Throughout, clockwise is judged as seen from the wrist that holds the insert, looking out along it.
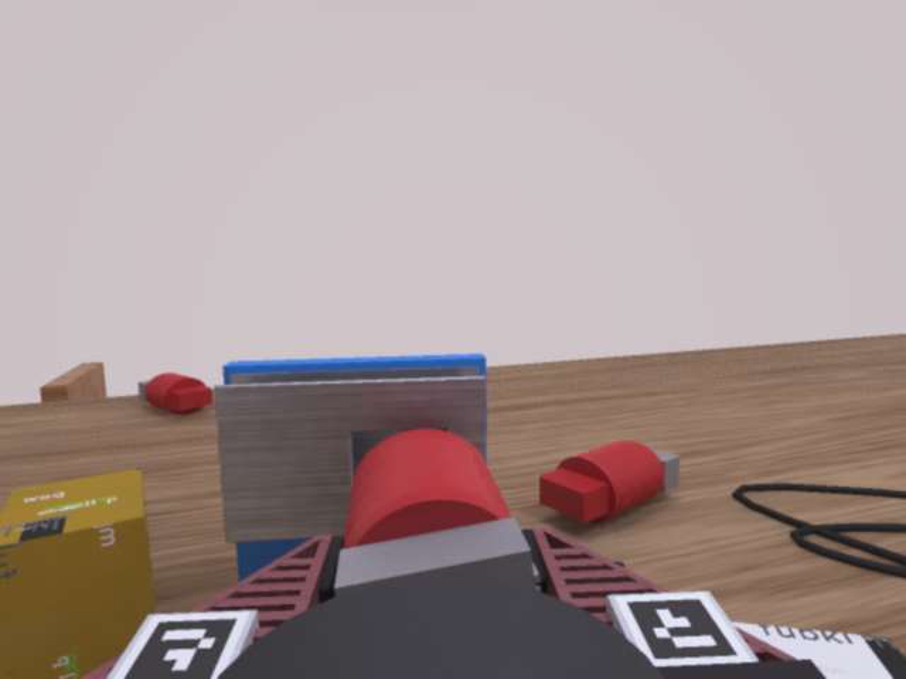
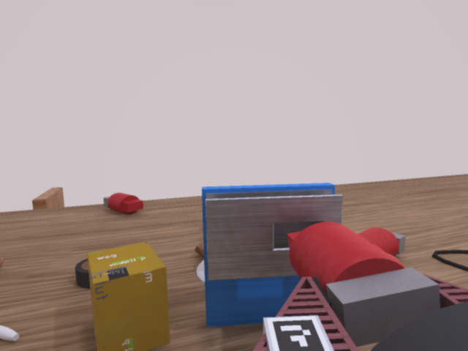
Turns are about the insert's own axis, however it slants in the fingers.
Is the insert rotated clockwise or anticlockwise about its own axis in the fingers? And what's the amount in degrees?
7° anticlockwise

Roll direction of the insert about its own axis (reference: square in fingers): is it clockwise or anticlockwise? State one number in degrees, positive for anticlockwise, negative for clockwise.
7
